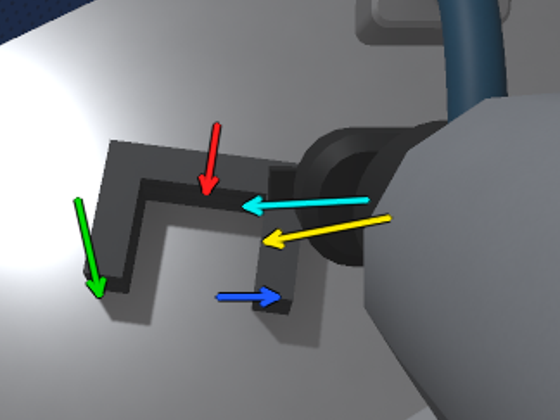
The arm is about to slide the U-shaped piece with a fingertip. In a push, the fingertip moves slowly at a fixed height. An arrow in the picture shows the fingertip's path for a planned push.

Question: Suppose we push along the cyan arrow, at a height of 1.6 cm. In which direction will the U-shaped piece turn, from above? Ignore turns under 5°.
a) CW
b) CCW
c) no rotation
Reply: c
